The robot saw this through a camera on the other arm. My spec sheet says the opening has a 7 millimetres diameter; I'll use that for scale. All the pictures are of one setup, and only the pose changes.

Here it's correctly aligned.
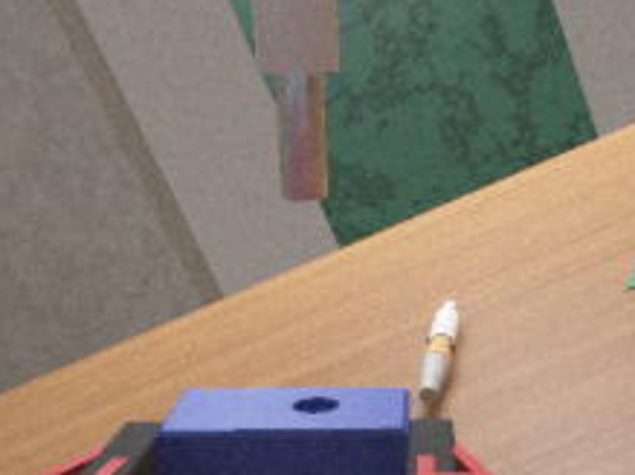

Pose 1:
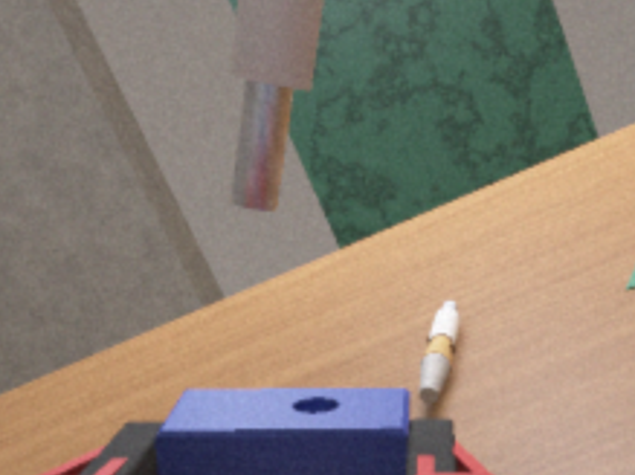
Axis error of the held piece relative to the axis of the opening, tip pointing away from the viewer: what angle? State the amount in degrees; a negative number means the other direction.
-2

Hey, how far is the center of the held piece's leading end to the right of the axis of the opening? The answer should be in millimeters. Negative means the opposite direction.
-7.1

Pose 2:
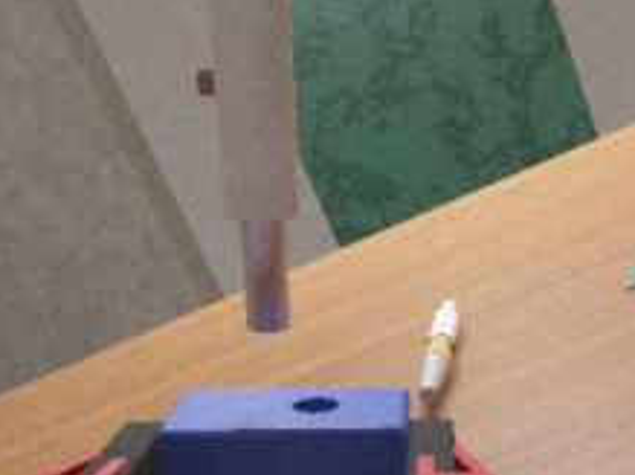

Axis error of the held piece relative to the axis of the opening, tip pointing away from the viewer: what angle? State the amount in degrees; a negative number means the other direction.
-2

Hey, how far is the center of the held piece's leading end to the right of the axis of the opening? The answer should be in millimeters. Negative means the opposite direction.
-6.3

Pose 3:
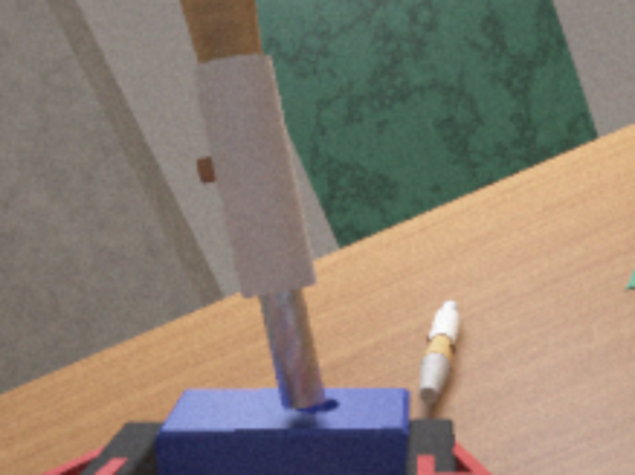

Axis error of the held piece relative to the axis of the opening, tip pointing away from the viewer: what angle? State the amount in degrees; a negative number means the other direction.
-13

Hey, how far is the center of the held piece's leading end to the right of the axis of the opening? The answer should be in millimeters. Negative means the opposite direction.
-1.6
